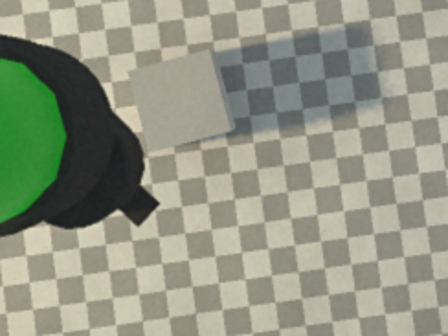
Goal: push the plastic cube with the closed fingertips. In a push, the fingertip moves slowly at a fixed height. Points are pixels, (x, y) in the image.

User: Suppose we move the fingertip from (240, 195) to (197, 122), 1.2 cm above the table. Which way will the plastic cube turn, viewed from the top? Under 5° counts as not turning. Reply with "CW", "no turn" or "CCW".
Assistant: no turn
